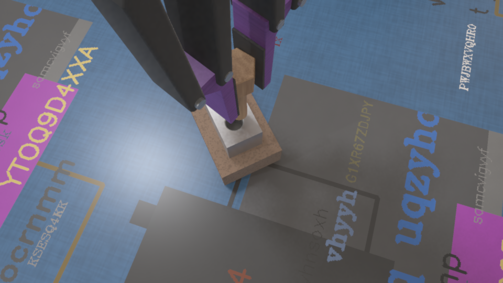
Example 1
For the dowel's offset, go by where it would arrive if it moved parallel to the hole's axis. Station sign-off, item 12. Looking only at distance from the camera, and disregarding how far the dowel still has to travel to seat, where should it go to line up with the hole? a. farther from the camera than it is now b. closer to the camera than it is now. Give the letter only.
b
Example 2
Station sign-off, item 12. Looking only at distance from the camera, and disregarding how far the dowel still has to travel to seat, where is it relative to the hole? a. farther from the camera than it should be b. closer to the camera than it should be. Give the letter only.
a
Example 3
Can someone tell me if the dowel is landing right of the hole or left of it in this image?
It's landing right of it.
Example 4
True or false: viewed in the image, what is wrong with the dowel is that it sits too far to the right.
True
